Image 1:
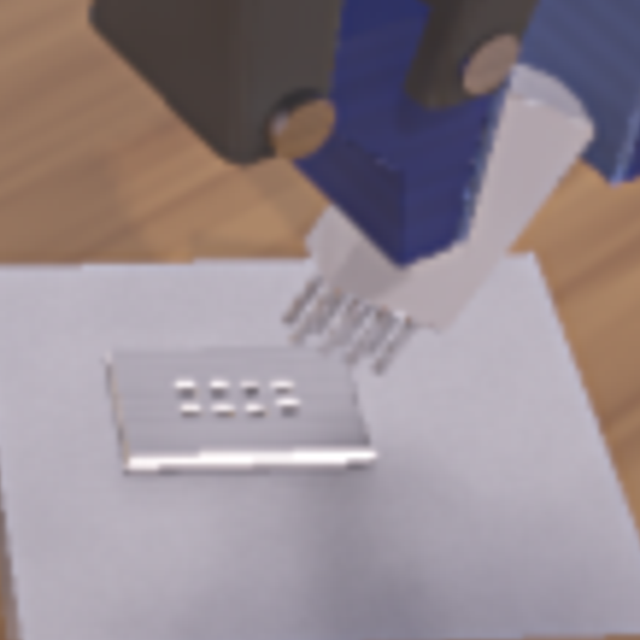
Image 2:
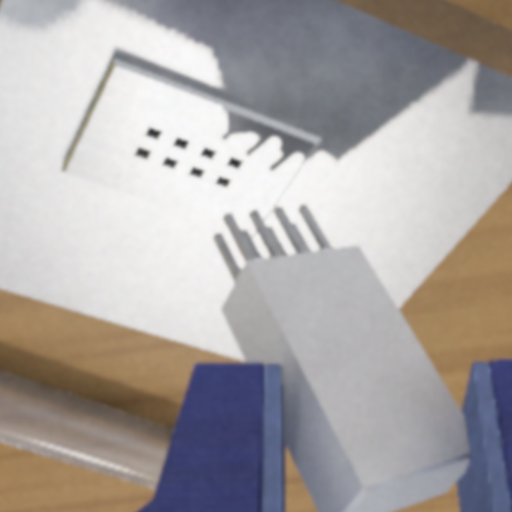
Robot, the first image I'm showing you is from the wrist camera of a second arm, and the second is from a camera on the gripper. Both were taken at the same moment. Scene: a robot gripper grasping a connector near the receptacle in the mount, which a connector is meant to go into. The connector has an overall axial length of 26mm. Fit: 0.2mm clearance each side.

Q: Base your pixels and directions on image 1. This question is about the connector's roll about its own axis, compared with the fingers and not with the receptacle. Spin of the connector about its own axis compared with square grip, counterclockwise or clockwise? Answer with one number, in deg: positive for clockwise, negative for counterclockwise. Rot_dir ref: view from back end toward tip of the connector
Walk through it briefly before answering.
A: Across its tip, its midline runs from (286, 331) to (376, 363)
Square in the fingers, that would run from (297, 346) to (365, 348)
So it's rolled about 25° clockwise
Answer: +25
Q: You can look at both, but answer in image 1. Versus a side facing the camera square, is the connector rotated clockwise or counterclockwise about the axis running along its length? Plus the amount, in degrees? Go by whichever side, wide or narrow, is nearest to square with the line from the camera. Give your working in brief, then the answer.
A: Across its tip, its midline runs from (286, 331) to (376, 363)
Square to the camera, that would run from (287, 315) to (376, 379)
So it's rolled about 34° counterclockwise
Answer: counterclockwise, 34 deg
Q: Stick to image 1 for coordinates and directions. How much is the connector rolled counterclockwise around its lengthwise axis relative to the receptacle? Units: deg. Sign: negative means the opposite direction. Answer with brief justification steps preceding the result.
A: Across its tip, its midline runs from (286, 331) to (376, 363)
Matched to the receptacle, that would run from (286, 328) to (377, 366)
So it's rolled about 4° counterclockwise
Answer: +4
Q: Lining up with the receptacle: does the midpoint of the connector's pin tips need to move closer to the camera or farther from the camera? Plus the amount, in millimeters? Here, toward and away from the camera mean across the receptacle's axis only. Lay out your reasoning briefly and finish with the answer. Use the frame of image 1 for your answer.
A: Image 1: tip at (331, 347), receptacle at (237, 399)
Image 2: tip at (259, 220), receptacle at (189, 158)
Let g be the gap along the axis, d the offset away from image 1's camera, and s the offset to the right in image 1
s ≈ 6.6 mm
In image 1 it looks 4.8 mm out along the axis: 0.78 g + 0.63 d - 0.01 s = 4.8
In image 2 it looks 4.5 mm out along the axis: 0.68 g - 0.63 d + 0.38 s = 4.5
Solving: g = 4.7 mm, d = 1.9 mm
Answer: closer, 1.9 mm
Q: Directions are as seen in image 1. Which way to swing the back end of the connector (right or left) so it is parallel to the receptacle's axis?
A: left
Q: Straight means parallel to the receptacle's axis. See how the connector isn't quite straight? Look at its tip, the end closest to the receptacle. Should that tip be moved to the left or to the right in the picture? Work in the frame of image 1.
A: Right
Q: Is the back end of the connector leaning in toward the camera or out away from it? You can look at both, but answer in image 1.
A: away
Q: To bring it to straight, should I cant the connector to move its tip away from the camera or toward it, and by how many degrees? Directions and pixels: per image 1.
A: Tip away from the camera, 11°
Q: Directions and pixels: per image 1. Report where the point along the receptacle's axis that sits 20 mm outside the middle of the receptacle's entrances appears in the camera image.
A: (262, 186)
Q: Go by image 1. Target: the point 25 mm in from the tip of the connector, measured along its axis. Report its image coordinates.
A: (518, 88)
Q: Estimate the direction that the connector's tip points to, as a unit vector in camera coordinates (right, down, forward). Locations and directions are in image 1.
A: [-0.47, 0.72, 0.51]
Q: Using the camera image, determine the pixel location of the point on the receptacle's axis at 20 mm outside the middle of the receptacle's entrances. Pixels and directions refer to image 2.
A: (165, 347)
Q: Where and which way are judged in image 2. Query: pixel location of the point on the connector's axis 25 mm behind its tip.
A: (404, 484)
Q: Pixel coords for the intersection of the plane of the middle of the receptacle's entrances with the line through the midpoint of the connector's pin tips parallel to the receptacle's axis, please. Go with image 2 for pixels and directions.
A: (261, 182)
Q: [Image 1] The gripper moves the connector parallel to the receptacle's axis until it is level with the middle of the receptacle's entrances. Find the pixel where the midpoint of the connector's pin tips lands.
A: (325, 395)
